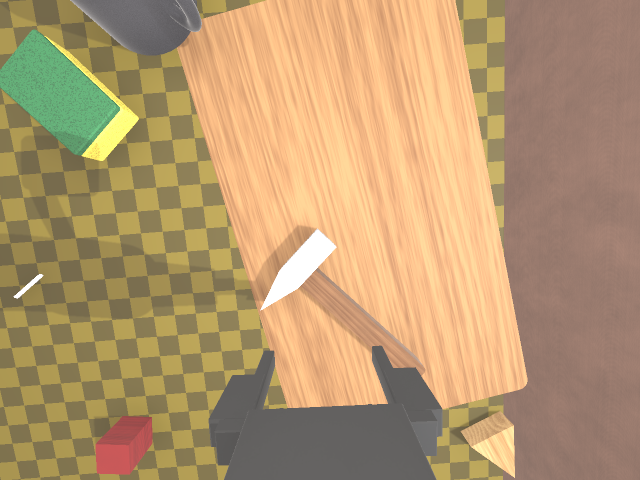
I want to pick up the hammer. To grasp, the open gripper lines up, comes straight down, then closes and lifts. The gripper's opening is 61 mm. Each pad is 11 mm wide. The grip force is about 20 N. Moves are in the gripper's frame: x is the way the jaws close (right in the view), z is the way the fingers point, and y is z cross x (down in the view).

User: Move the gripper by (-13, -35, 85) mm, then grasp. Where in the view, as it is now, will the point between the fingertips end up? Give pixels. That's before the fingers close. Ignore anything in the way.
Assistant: (306, 270)

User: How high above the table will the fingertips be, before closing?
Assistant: 10 mm

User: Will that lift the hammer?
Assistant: Yes

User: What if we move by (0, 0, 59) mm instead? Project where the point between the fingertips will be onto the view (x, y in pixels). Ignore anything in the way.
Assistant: (321, 316)

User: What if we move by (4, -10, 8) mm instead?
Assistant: (327, 334)
